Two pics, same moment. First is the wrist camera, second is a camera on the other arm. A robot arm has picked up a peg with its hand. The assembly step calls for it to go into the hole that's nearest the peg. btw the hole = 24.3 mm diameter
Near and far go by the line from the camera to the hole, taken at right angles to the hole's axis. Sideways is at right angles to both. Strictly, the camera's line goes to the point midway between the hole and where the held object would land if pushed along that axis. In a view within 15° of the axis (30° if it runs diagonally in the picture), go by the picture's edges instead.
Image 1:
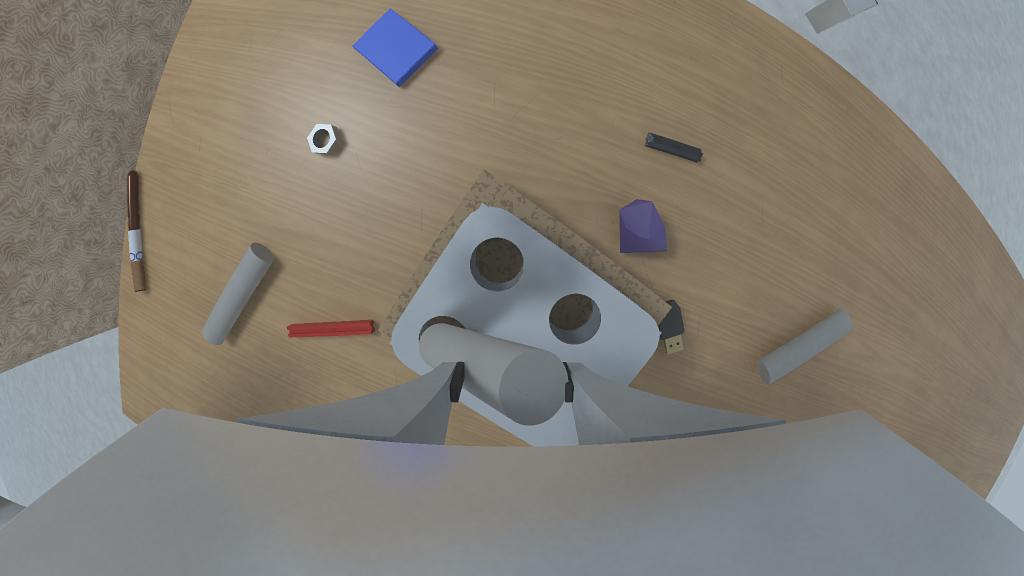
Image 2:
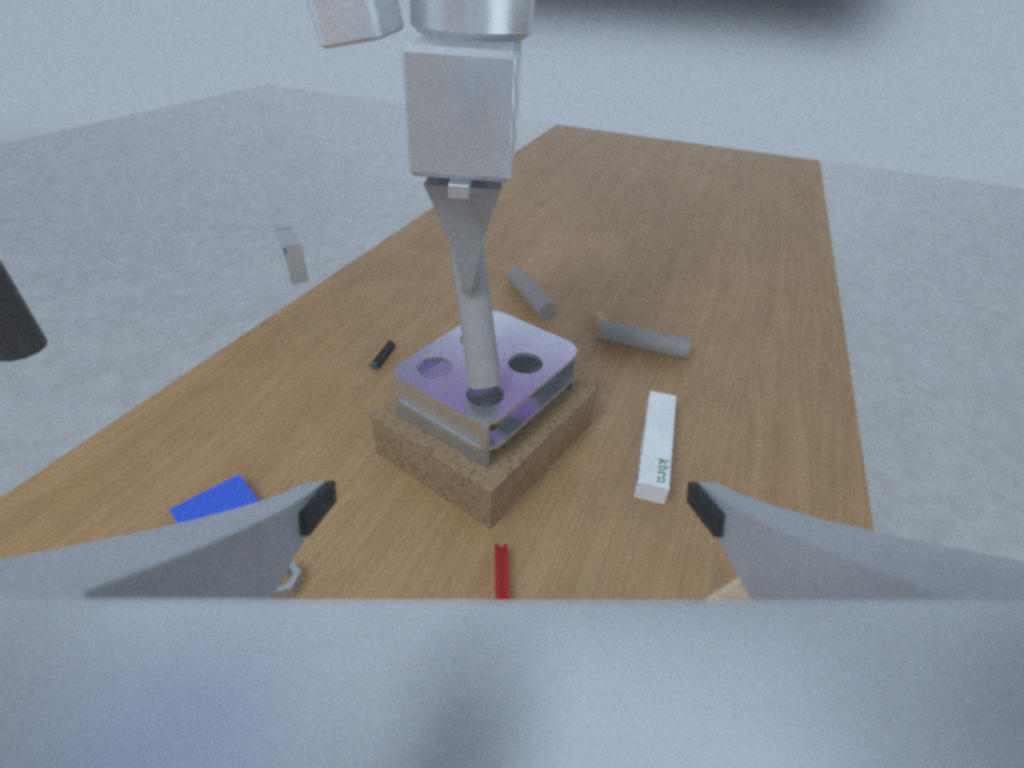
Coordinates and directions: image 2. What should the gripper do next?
Swing the peg's tail end 8° right and 28° to the near side, pivoting on its tip. Then guide it straight in.

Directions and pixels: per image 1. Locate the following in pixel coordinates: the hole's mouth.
(443, 340)

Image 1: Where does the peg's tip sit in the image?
(441, 345)

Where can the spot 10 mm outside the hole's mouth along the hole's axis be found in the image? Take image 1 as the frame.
(440, 347)

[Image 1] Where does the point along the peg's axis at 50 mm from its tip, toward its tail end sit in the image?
(482, 364)

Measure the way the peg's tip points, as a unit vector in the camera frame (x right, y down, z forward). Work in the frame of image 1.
[-0.44, 0.00, 0.90]

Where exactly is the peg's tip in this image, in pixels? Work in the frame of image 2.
(485, 385)

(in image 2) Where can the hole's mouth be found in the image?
(485, 394)

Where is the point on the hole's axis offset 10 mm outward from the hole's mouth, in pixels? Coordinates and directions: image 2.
(485, 382)

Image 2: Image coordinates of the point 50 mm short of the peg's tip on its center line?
(474, 305)

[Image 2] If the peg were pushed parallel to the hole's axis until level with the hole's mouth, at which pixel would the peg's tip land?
(485, 394)

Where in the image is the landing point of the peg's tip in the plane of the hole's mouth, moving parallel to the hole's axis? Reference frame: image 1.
(443, 340)

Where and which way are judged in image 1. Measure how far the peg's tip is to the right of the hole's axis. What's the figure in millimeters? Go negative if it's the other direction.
0.0

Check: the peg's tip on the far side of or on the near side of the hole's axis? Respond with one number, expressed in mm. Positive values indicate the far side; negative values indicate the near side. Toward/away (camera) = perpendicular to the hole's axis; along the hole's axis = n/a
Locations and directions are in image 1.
0.0
